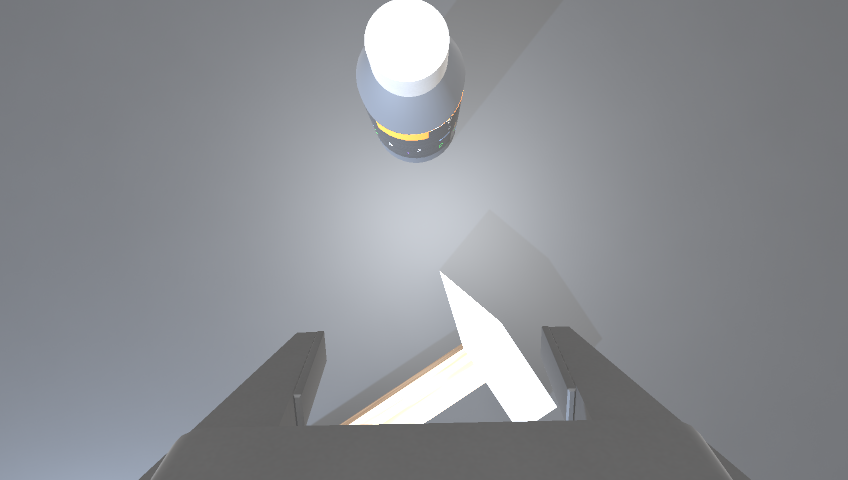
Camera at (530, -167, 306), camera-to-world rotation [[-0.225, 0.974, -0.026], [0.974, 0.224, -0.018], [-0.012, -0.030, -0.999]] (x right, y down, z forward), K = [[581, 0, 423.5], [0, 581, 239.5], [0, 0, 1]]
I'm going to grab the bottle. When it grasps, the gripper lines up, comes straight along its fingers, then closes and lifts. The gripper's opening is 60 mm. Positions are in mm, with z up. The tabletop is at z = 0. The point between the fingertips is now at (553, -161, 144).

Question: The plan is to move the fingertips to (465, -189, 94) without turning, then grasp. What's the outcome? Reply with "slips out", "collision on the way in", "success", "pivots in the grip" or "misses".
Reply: success

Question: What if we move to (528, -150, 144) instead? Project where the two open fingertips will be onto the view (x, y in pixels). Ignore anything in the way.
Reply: (382, 268) and (597, 263)

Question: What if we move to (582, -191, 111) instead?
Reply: (234, 393) and (413, 390)

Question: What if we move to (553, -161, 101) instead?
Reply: (347, 327) and (517, 323)

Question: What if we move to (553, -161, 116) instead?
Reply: (340, 333) and (525, 328)

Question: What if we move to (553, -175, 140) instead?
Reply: (277, 331) and (487, 327)

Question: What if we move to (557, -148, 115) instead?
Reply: (377, 352) and (560, 348)

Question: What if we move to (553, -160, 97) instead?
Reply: (350, 326) and (517, 322)
